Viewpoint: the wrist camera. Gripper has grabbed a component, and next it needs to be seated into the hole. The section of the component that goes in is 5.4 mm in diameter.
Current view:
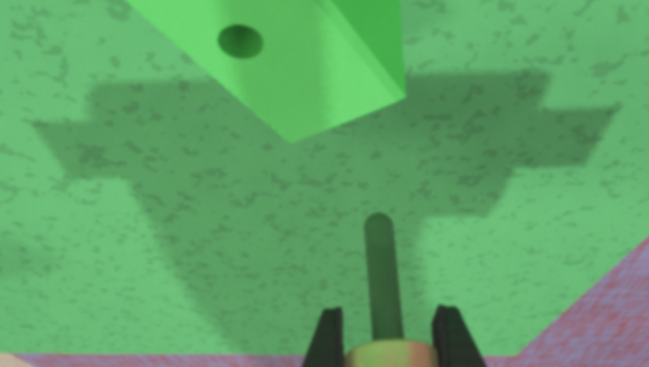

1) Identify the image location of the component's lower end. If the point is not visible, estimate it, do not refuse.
[377, 214]

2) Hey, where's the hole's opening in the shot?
[240, 42]

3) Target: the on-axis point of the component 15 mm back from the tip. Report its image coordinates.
[384, 290]

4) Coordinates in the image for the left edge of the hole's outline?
[217, 42]

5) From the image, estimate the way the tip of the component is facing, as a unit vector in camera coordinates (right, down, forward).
[-0.05, -0.93, 0.35]

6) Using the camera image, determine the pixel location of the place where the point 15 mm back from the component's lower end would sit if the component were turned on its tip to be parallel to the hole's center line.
[381, 291]

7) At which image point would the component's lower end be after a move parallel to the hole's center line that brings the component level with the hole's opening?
[373, 129]

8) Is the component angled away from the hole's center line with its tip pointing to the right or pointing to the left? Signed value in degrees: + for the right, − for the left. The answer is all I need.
-1.8

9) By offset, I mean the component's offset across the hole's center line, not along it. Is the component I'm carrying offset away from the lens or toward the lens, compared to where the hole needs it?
It's offset away from the lens.

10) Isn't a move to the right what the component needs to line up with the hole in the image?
No

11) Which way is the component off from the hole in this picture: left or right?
right
